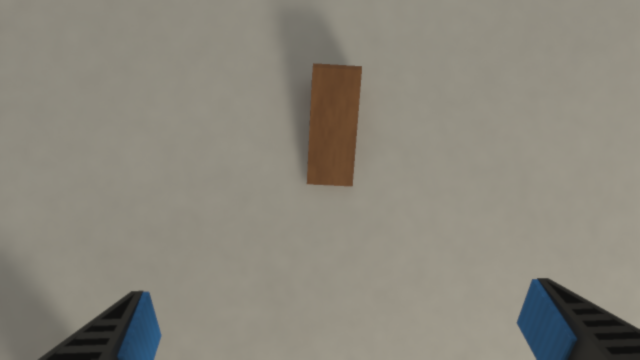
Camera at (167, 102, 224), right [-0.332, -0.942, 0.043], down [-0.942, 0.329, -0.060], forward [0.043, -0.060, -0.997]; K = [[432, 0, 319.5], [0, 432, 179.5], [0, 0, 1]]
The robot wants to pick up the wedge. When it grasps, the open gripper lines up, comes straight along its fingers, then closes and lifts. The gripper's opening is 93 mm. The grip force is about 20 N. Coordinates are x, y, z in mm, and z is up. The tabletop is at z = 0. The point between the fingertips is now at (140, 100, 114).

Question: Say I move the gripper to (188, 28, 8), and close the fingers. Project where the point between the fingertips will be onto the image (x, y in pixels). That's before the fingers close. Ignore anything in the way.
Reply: (424, 120)

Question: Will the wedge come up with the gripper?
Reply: No
